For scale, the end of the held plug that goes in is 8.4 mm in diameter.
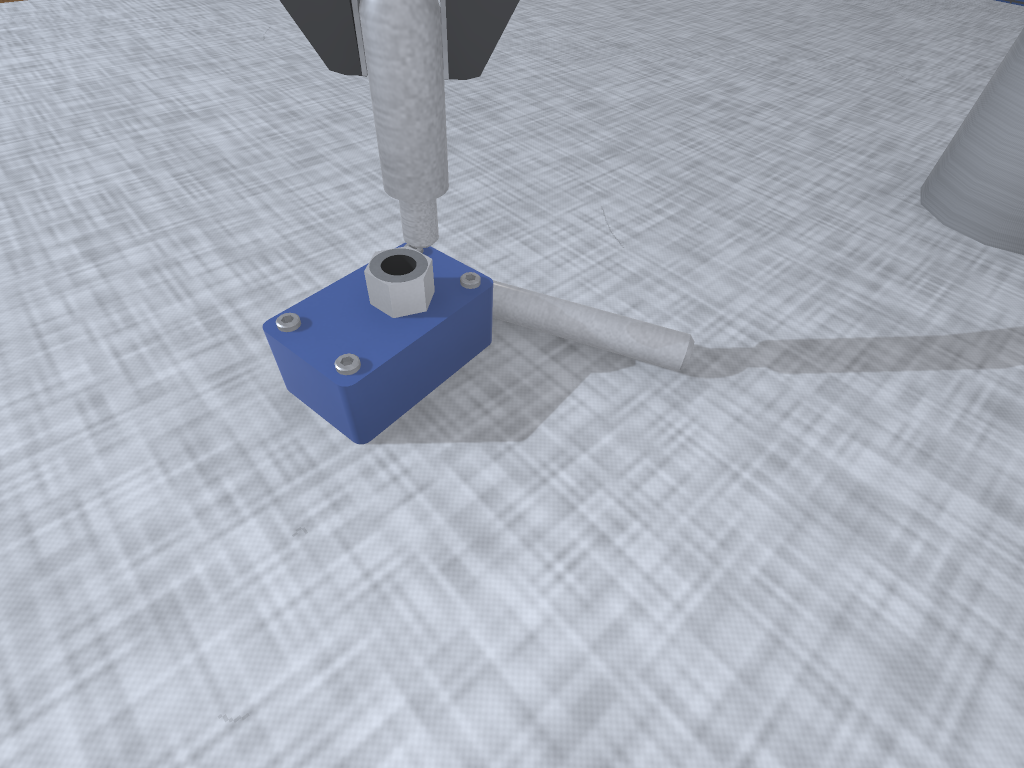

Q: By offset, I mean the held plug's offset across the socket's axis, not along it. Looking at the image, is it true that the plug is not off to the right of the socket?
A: No
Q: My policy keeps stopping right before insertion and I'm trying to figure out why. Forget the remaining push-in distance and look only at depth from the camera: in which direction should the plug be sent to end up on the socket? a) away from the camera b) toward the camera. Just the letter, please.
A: a
